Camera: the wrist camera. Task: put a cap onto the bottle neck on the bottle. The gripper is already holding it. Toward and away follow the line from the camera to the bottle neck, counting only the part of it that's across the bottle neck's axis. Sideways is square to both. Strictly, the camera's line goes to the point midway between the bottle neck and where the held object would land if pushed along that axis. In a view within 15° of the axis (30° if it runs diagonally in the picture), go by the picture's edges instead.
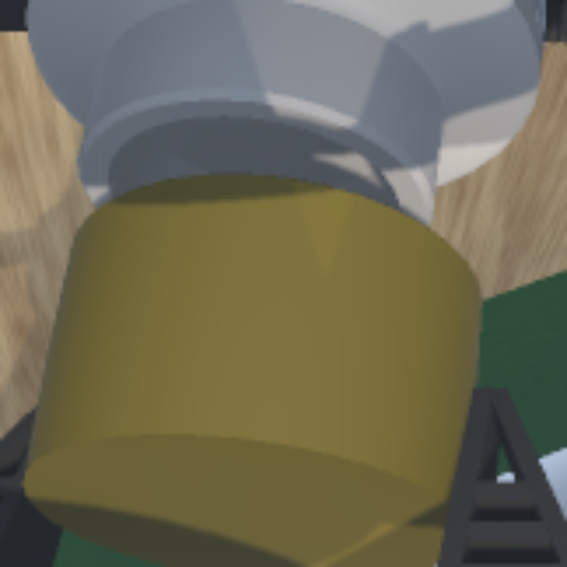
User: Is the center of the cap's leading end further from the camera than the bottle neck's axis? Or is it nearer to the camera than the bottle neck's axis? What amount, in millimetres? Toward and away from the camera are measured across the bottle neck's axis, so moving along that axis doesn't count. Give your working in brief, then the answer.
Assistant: Leading end at (274, 288), bottle neck at (252, 201)
Gap along the axis ≈ 7.0 mm
Pushed straight on, it lands at (285, 217)
Its miss has a component of 11.6 px further from the camera
Scale that way ≈ 5.52 px/mm
Offset = 11.6 / 5.52 = 2.1 mm
Answer: further, 2.1 mm

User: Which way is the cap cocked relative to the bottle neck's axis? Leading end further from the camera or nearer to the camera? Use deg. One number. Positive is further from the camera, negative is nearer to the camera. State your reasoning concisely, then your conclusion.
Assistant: Leading end at (274, 288)
20 mm back along its center line: (245, 509)
If it were straight, that would be at (246, 512)
The difference has a component of 2.5 px nearer to the camera
At about 3.33 px/mm, that's 2.5 / 3.33 = 0.8 mm
Its back end leans asin(0.8 / 20) = 2° that way, so its leading end points further from the camera
Answer: 2

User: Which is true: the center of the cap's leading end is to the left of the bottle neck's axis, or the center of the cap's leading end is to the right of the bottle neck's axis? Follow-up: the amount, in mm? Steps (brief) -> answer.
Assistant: Leading end at (274, 288), bottle neck at (252, 201)
Gap along the axis ≈ 7.0 mm
Pushed straight on, it lands at (285, 217)
Its miss has a component of 35.6 px to the right
Scale that way ≈ 11.17 px/mm
Offset = 35.6 / 11.17 = 3.2 mm
Answer: right, 3.2 mm

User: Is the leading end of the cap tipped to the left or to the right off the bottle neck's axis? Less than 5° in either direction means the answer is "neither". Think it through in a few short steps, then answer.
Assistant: Leading end at (274, 288)
20 mm back along its center line: (245, 509)
If it were straight, that would be at (246, 512)
The difference has a component of 0.8 px to the left
At about 12.21 px/mm, that's 0.8 / 12.21 = 0.1 mm
Its back end leans asin(0.1 / 20) = 0° that way
Answer: neither
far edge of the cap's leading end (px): (259, 373)
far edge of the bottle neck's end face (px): (241, 277)
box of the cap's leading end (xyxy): [72, 171, 480, 377]
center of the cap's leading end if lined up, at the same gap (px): (240, 273)
